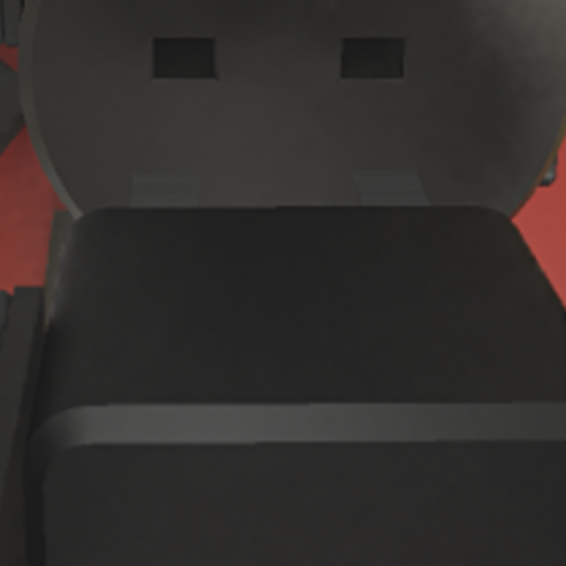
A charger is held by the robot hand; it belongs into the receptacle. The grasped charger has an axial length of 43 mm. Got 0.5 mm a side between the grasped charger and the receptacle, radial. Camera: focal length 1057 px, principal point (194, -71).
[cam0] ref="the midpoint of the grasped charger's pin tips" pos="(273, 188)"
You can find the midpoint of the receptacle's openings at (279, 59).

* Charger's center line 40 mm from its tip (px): (331, 492)
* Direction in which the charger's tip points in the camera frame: [-0.02, -0.25, 0.97]
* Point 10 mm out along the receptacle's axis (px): (288, 94)
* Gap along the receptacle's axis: 18.2 mm
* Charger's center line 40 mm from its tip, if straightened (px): (331, 495)
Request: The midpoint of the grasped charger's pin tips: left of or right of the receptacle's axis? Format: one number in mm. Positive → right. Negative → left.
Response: -3.6
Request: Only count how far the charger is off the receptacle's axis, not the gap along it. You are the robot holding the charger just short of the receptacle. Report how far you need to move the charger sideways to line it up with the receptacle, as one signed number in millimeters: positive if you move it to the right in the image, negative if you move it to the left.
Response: +3.6 mm
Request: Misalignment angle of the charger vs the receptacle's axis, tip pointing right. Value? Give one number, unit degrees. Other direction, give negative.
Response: 0
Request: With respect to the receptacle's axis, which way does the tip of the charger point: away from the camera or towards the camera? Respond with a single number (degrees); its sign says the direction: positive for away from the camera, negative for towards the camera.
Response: 0
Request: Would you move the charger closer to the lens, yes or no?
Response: Yes
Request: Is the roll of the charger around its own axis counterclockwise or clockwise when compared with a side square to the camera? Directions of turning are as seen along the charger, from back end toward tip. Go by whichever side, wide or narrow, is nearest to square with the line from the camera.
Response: Clockwise
